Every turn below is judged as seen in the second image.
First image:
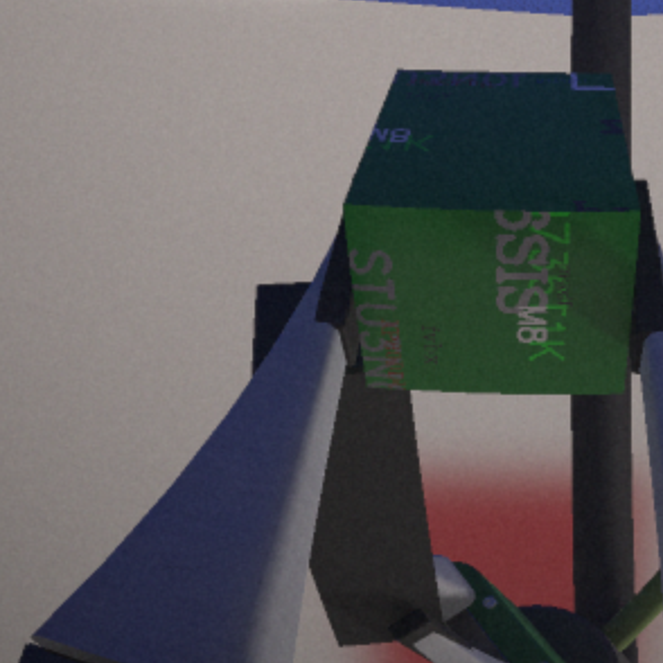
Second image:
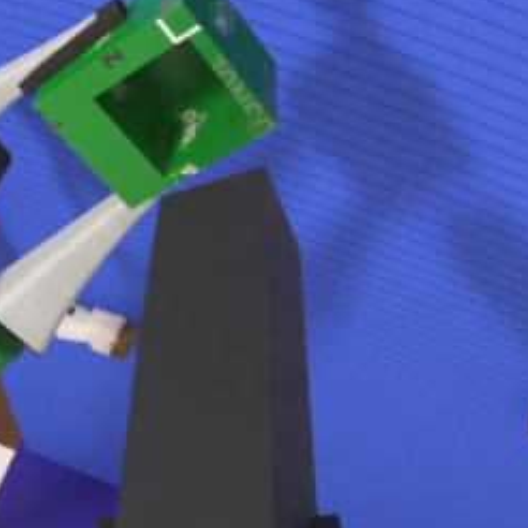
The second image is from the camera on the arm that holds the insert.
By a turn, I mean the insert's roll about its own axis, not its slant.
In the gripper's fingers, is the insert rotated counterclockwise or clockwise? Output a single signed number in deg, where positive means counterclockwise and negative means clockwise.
20
